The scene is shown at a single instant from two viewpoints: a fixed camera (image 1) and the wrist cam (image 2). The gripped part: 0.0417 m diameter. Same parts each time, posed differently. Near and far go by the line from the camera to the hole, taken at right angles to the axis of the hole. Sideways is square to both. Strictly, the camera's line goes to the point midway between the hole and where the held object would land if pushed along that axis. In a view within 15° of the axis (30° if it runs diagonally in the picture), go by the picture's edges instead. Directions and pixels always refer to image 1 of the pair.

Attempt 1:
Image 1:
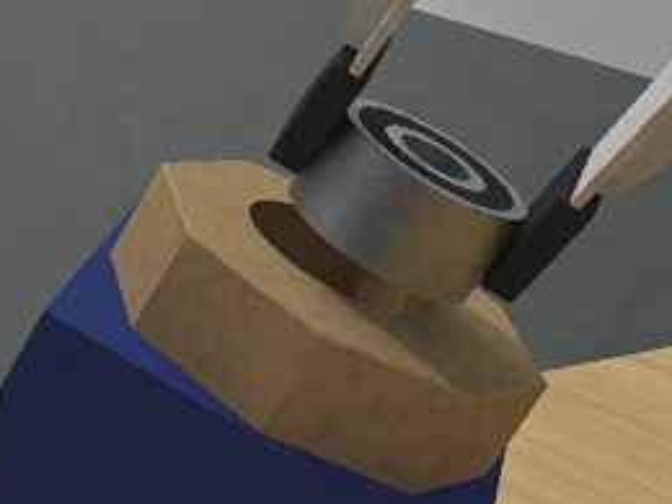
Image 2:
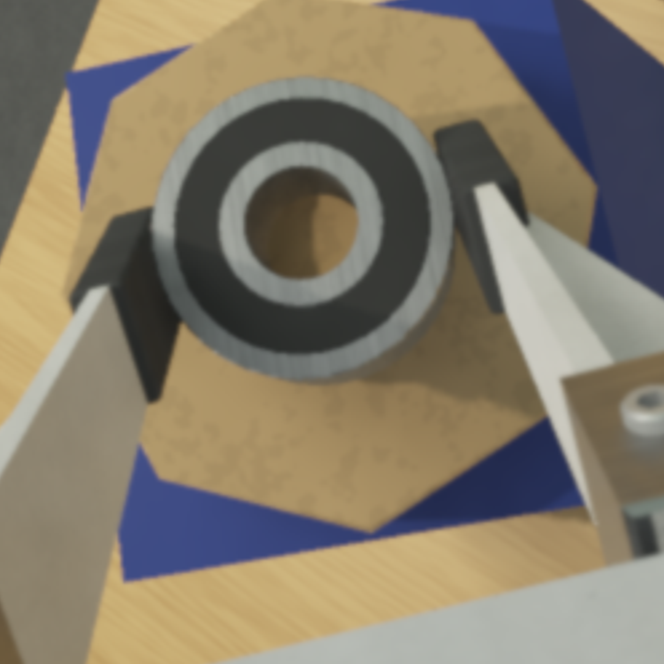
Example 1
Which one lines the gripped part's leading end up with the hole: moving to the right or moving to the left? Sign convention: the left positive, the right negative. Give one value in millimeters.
+4.5
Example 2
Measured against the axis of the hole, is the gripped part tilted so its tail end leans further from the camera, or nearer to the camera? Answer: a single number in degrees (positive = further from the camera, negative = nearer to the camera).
0
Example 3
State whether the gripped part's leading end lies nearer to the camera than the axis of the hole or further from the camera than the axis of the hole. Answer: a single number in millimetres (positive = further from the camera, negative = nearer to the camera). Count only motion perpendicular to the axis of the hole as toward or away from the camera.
-5.5
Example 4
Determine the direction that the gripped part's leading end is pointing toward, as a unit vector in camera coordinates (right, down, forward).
[-0.44, 0.78, 0.44]

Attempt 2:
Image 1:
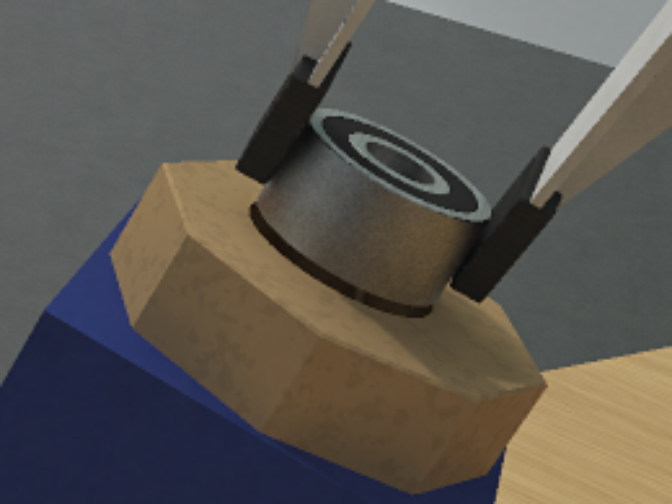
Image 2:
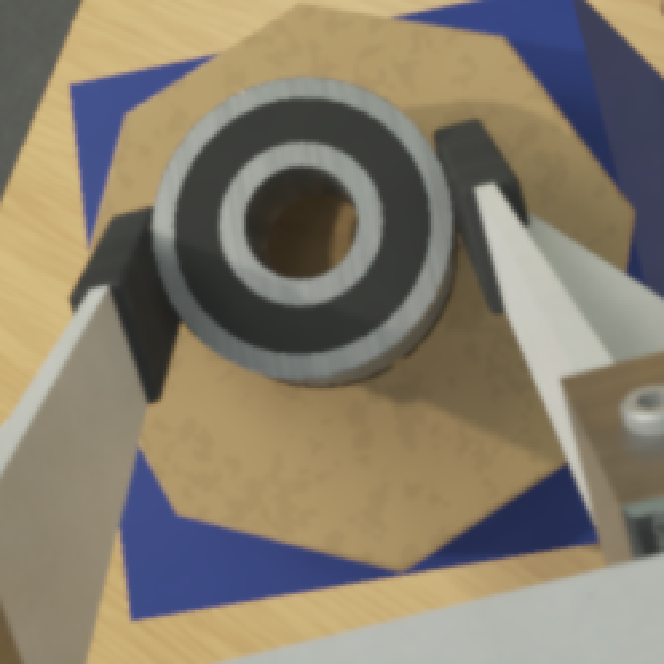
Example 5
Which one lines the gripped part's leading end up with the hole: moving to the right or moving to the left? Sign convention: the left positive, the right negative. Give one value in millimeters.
0.0
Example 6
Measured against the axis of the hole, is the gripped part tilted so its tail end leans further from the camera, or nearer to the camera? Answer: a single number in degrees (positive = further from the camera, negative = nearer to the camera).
0
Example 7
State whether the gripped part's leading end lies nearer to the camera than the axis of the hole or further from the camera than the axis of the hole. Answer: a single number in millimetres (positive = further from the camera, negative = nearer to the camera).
0.0
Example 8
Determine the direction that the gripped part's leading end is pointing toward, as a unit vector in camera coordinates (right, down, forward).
[-0.41, 0.81, 0.43]

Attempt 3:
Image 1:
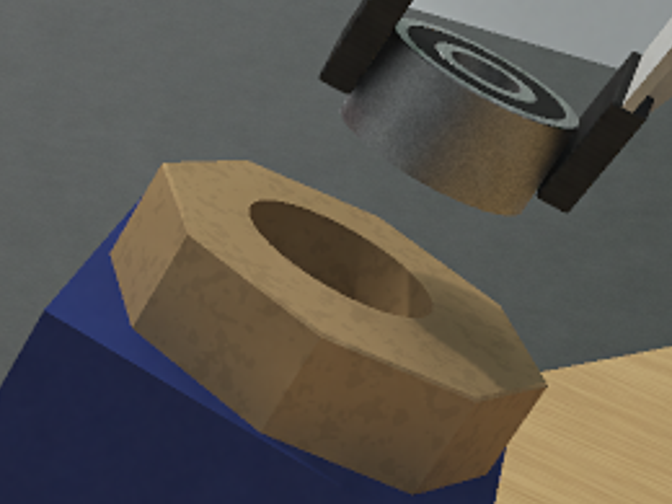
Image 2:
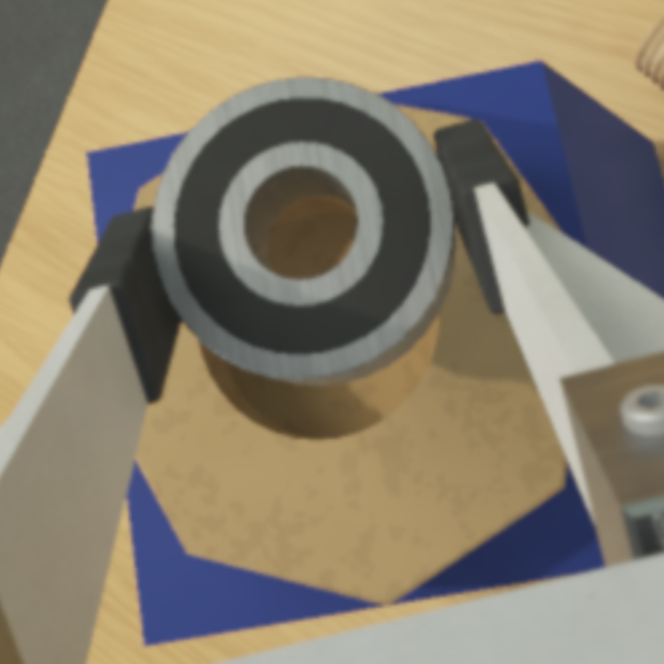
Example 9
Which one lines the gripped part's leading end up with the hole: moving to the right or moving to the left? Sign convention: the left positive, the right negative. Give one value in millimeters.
+4.7
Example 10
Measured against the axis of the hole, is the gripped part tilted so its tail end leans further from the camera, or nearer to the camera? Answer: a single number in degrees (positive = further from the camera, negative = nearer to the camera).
0
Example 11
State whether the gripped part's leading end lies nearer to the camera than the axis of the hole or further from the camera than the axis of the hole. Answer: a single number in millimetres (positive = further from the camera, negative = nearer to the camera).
+7.0
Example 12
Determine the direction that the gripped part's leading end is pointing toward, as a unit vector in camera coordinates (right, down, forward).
[-0.41, 0.81, 0.43]

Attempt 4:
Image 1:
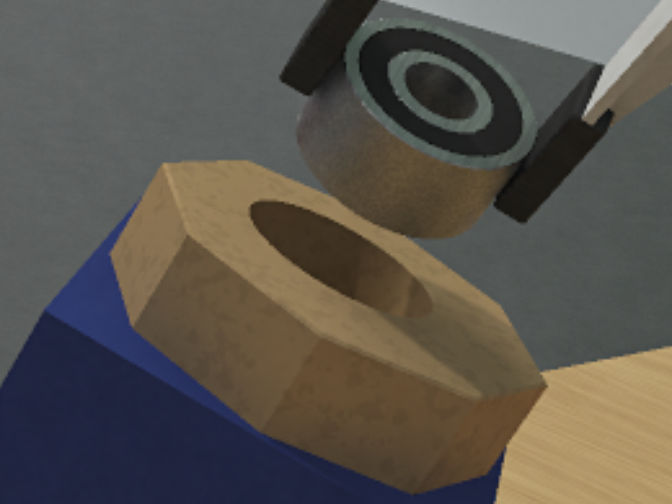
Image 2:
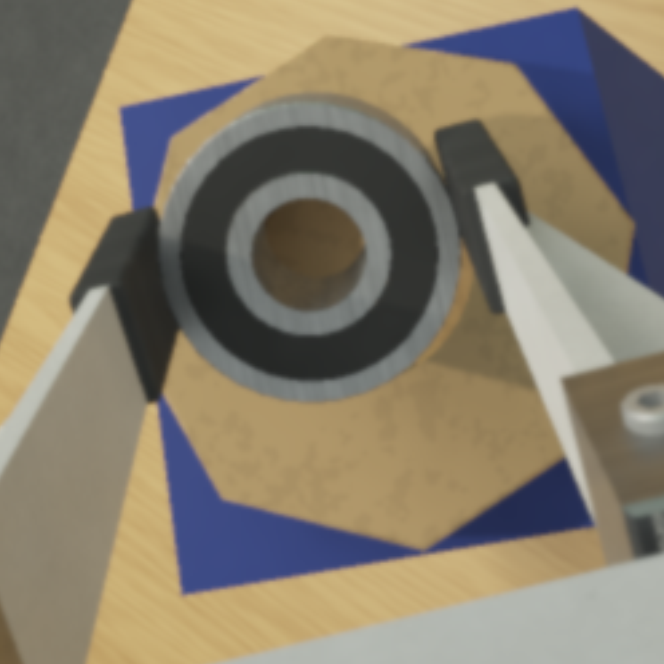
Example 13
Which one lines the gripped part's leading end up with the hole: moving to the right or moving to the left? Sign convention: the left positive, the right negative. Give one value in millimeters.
-1.8
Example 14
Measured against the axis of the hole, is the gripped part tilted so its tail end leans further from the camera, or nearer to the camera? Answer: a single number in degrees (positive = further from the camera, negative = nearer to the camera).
-21
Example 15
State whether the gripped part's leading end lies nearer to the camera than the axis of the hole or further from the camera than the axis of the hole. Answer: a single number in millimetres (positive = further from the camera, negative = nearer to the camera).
+2.3
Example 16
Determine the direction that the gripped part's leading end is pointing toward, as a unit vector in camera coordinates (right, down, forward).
[-0.28, 0.63, 0.72]
